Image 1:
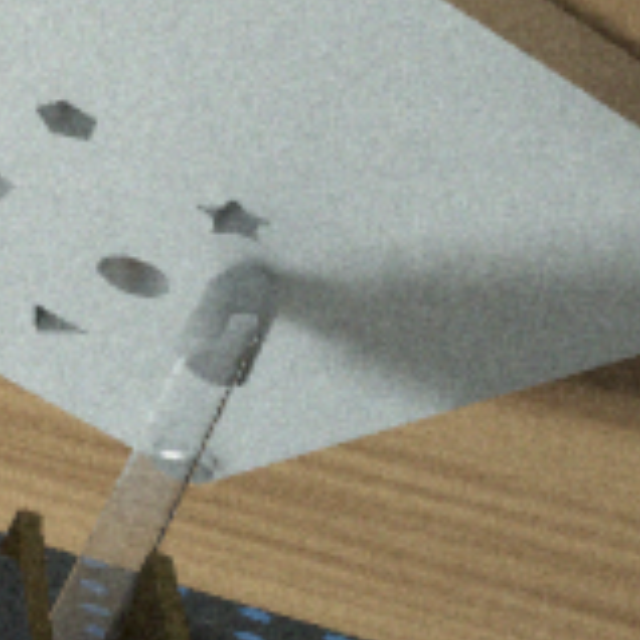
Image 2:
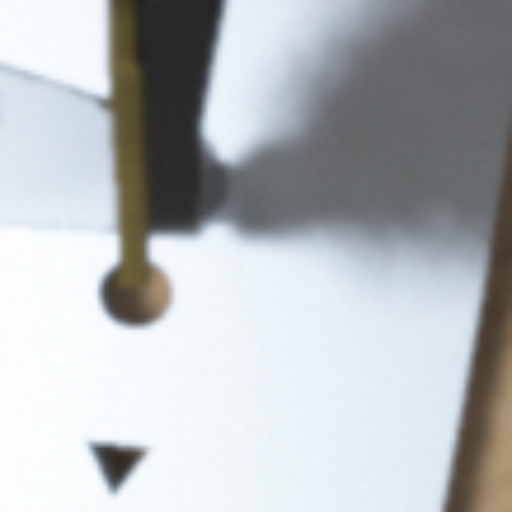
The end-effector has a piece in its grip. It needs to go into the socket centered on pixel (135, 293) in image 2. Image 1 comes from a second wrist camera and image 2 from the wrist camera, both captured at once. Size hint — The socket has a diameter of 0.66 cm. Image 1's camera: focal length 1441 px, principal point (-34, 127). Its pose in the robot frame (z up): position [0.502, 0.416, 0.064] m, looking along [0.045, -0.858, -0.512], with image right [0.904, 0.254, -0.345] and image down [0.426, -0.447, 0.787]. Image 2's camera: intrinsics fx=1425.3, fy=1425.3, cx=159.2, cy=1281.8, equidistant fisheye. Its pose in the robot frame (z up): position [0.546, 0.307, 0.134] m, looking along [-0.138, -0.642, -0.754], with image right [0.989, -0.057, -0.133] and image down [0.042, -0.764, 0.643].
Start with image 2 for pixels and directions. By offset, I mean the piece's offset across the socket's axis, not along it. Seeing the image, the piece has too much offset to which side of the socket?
The right

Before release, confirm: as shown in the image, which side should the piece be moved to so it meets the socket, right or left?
Left

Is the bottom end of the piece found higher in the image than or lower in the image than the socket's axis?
Higher

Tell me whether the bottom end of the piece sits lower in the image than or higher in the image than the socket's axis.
Higher

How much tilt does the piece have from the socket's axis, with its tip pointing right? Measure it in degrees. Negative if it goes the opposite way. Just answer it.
+9

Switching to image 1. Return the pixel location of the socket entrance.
(133, 276)

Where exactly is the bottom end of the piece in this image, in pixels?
(249, 281)

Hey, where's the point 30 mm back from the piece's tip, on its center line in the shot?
(93, 603)

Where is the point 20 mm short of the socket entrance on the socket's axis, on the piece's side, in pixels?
(62, 487)

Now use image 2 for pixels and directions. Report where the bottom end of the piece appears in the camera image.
(215, 193)

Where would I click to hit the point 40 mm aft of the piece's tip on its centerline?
(43, 153)

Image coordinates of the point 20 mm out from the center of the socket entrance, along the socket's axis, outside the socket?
(94, 297)

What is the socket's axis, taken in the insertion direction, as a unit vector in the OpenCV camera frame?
[0.13, -0.64, 0.75]

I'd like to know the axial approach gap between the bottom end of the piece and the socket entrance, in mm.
0.5 mm

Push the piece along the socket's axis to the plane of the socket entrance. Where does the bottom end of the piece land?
(216, 193)

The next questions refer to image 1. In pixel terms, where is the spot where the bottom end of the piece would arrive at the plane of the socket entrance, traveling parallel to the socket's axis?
(251, 276)
